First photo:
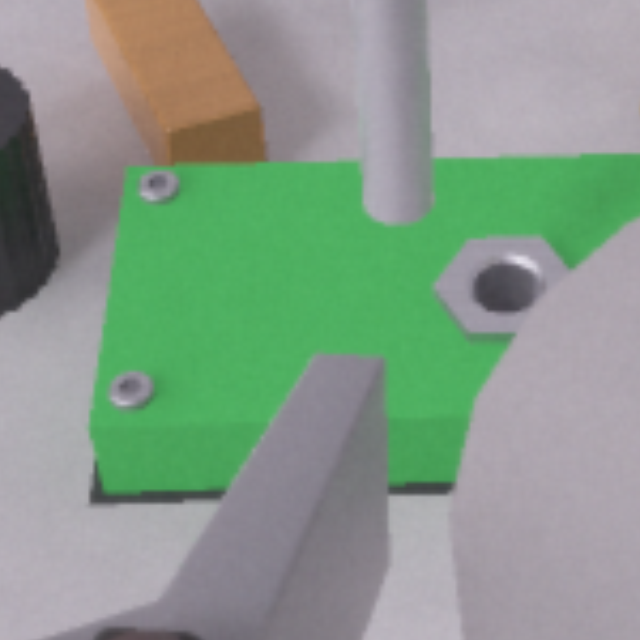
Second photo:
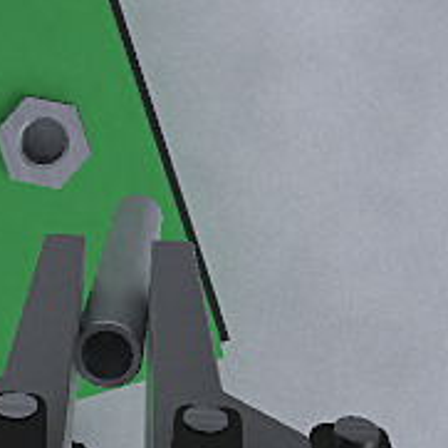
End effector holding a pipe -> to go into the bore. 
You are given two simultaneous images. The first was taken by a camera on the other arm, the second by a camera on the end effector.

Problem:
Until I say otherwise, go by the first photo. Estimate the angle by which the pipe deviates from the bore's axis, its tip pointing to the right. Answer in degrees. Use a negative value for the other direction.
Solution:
-1
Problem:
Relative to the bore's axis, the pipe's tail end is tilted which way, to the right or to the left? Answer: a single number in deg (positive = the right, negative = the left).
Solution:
1
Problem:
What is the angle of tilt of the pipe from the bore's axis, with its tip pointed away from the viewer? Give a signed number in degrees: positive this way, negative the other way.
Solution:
-3
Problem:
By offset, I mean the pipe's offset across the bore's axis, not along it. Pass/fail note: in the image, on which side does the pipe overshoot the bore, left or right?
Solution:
Left
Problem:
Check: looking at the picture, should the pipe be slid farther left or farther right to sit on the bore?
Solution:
Farther right
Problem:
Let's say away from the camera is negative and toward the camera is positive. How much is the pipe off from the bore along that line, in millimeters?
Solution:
+16 mm
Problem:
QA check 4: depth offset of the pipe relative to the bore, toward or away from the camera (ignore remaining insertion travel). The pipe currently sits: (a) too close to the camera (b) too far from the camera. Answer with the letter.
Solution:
a
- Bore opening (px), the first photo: (506, 283)
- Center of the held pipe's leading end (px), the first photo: (398, 200)
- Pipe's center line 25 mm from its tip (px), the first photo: (391, 47)
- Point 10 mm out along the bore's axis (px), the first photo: (504, 236)
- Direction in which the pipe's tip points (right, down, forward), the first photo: [-0.02, 0.74, 0.67]
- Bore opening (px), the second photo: (42, 143)
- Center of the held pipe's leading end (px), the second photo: (137, 217)
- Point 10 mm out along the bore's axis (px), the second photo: (39, 152)
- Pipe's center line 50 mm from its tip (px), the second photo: (118, 302)
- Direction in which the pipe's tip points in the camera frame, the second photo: [0.15, -0.16, 0.98]
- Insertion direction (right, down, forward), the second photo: [0.09, -0.17, 0.98]
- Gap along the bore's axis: 35 mm
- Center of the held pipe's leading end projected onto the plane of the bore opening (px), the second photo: (137, 177)
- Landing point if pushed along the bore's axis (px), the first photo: (413, 377)
